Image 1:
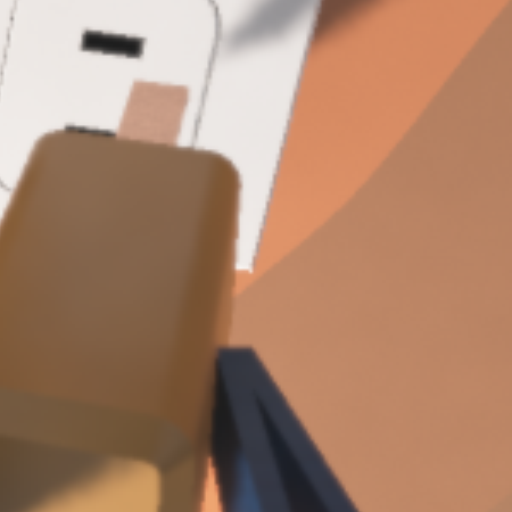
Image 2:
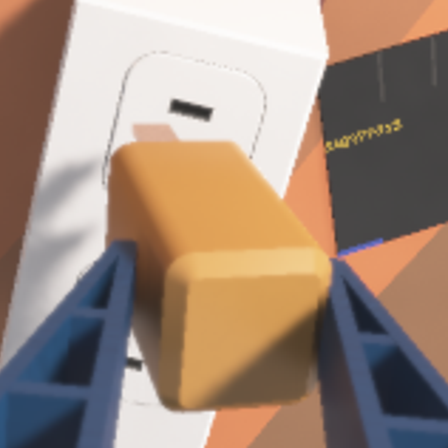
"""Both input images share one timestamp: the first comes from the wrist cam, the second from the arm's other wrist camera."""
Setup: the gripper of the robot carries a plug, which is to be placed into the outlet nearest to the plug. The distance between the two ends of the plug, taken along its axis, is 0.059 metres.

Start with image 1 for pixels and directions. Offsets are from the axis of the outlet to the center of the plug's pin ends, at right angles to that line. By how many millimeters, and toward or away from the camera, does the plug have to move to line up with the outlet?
2.1 mm toward the camera.
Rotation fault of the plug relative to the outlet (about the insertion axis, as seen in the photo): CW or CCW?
CCW
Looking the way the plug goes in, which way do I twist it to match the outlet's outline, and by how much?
Clockwise, 9°
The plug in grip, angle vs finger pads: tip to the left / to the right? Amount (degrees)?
Right, 16°
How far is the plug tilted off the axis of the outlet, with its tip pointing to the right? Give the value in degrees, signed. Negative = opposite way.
+17
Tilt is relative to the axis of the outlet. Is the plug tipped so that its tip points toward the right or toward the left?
Its tip points toward the right.
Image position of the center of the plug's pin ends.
x=160, y=136
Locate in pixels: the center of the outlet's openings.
x=102, y=91
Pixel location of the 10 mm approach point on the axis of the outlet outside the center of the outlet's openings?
x=112, y=129
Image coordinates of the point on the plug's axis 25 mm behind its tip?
x=122, y=267
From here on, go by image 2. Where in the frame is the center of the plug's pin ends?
x=147, y=161
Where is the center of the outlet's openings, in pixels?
x=182, y=141
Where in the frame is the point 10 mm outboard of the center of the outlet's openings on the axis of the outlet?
x=179, y=166
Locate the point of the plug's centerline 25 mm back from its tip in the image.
x=182, y=224
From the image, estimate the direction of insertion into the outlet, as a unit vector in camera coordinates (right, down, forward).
[0.09, -0.41, 0.91]
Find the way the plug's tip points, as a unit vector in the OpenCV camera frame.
[-0.20, -0.35, 0.92]
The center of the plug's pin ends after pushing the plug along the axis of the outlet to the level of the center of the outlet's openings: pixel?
x=151, y=135
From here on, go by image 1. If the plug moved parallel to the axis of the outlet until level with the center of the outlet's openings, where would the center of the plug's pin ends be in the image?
x=147, y=96
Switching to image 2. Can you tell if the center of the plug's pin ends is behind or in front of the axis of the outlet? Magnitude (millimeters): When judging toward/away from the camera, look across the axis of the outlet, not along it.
In front, 0.3 mm
